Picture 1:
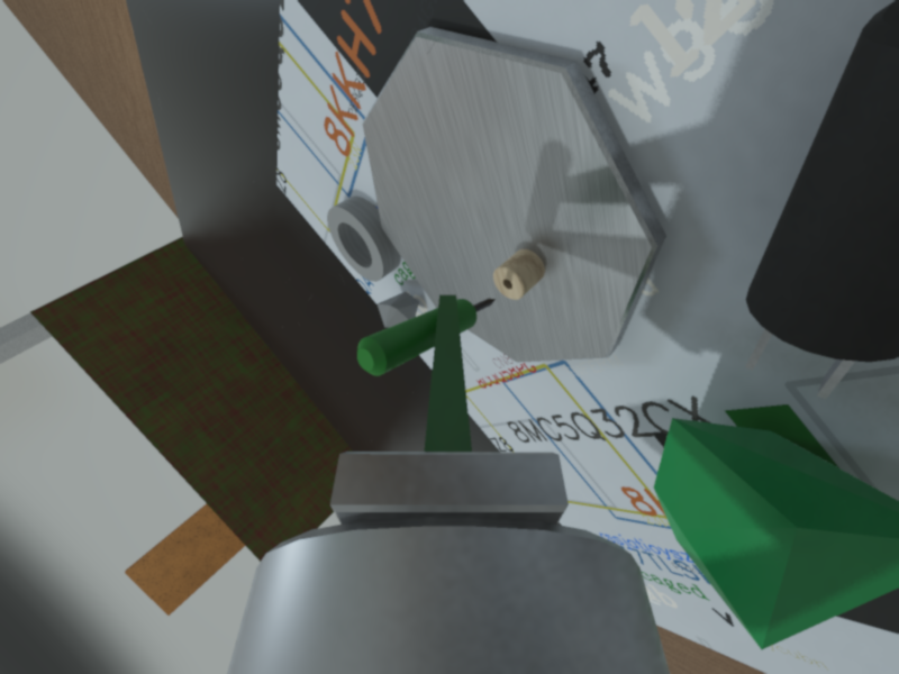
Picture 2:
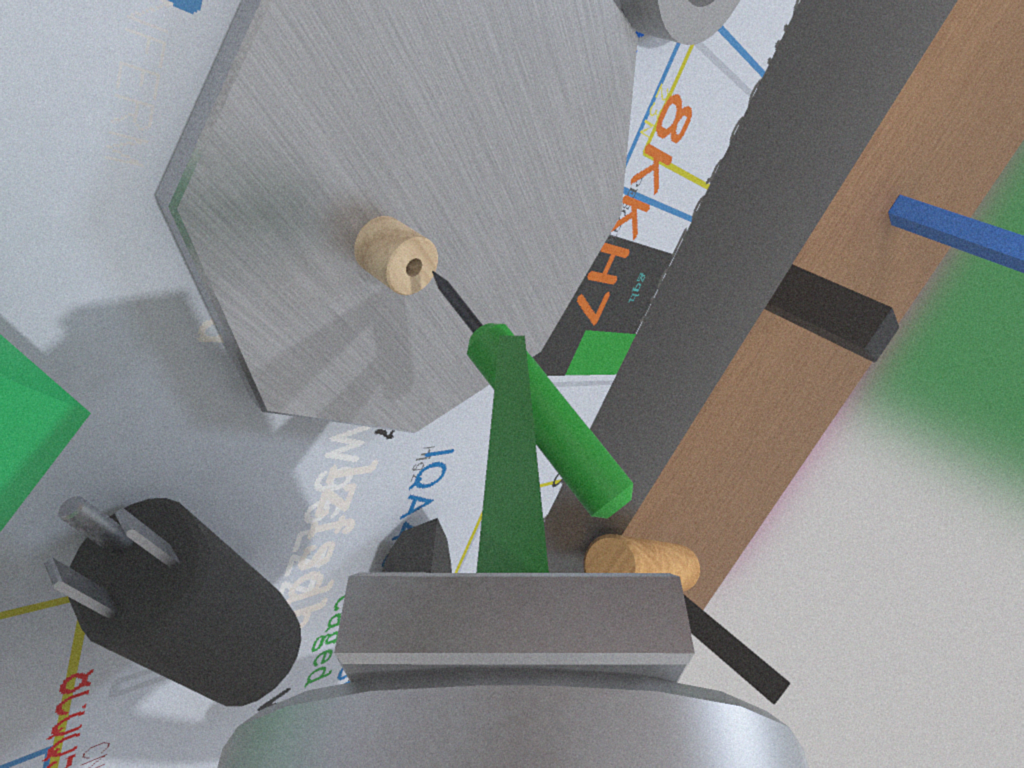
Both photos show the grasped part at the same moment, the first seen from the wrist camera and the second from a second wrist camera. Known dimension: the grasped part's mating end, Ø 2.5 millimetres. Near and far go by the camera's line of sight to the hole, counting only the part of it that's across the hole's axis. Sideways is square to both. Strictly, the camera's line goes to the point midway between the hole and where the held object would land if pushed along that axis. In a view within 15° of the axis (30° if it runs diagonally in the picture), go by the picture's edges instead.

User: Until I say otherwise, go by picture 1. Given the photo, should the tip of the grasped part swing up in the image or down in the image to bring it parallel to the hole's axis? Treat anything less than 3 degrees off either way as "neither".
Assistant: up

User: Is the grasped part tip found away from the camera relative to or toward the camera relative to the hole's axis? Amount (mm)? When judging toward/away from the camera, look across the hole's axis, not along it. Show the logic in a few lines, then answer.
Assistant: Picture 1: tip at (494, 299), hole at (507, 284)
Picture 2: tip at (432, 271), hole at (414, 267)
Let g be the gap along the axis, d the offset away from picture 1's camera, and s the offset downward in picture 1
s ≈ 1.0 mm
In picture 1 it looks 6.3 mm out along the axis: 0.79 g + 0.61 d = 6.3
In picture 2 it looks -1.4 mm across the axis (down is positive): -0.92 d + 0.38 s = -1.4
Solving: g = 6.5 mm, d = 1.9 mm
So: away, 1.9 mm

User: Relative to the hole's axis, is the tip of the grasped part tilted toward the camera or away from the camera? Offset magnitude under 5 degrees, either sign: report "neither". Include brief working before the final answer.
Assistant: If it were straight, the grasped part would be seen about 55° from end-on
It's seen about 34° from end-on
Its tail end leans 55 - 34 = 21° toward the camera, so its tip points away from the camera
So: away

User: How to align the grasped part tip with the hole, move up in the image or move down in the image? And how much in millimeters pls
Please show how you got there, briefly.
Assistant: Tip at (494, 299), hole at (507, 284)
Gap along the axis ≈ 6.5 mm
Pushed straight in, it lands at (506, 288)
Its miss has a component of 2.9 px down in the image
Scale that way ≈ 3.01 px/mm
Offset = 2.9 / 3.01 = 1.0 mm
So: up, 1.0 mm

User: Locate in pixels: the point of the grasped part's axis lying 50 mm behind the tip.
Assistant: (386, 349)

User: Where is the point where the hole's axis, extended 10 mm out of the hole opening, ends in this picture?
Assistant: (488, 300)

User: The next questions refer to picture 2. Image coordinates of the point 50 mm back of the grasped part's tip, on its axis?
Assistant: (594, 477)

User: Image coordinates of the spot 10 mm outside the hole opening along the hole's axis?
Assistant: (444, 288)

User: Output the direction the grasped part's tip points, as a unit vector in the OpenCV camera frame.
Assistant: [-0.60, -0.77, 0.24]

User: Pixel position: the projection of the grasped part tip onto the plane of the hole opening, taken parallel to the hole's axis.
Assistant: (413, 258)

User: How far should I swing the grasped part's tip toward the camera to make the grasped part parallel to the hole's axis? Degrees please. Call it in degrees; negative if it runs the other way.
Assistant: -18

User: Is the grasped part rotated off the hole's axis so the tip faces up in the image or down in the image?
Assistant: up

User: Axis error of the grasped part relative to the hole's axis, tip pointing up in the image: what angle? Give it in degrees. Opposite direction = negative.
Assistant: 16
